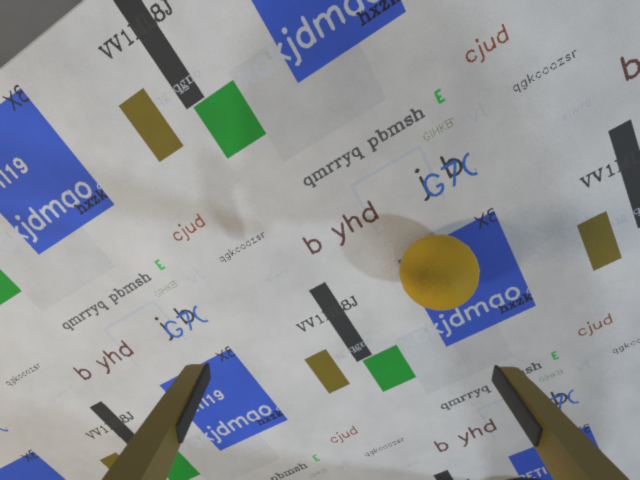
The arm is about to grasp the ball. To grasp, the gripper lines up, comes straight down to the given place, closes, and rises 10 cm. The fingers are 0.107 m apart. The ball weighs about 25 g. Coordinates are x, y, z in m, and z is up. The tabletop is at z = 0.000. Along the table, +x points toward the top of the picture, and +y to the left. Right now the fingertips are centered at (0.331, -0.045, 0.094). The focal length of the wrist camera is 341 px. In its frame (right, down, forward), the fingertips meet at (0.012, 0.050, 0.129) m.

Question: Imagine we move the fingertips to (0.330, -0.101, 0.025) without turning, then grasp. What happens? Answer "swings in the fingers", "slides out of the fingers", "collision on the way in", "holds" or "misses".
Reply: holds
